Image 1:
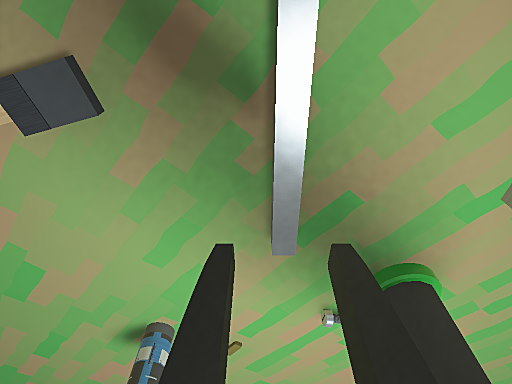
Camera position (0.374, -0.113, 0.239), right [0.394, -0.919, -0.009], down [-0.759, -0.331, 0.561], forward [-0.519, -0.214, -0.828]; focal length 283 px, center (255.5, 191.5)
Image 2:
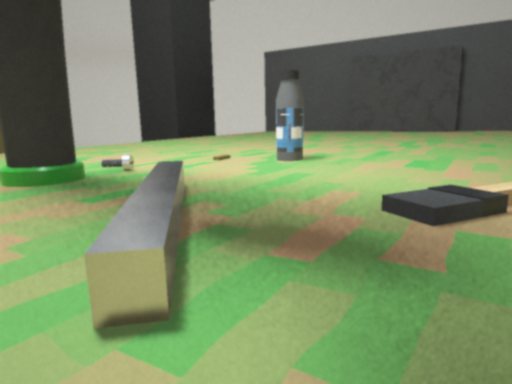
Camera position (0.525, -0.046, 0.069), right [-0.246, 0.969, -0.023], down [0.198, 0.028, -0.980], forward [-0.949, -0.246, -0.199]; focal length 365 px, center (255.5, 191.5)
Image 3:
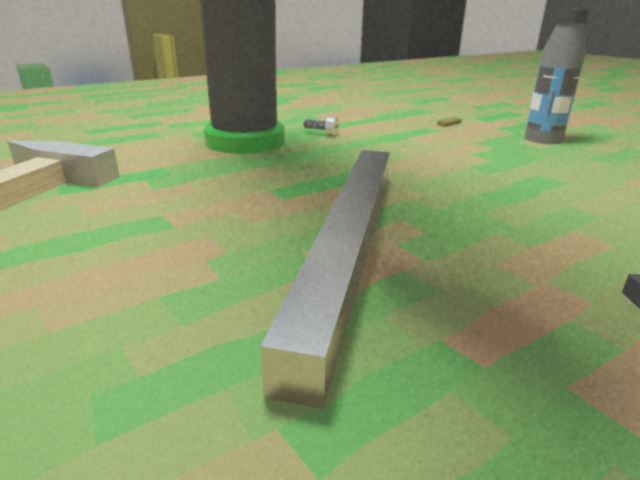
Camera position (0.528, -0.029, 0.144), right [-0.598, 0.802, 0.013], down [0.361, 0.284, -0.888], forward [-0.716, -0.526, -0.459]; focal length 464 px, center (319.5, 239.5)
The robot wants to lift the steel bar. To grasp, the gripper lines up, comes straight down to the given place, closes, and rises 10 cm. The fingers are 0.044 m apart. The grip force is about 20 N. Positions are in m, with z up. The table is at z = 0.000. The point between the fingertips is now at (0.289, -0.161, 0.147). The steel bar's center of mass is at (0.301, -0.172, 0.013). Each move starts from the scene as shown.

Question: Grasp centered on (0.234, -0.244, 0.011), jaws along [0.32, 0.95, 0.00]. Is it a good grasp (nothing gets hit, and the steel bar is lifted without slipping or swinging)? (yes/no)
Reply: no

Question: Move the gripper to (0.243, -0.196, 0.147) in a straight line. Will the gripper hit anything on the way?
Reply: No.

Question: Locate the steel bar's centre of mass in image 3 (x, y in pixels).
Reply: (350, 230)

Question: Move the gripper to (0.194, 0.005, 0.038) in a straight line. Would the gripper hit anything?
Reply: No
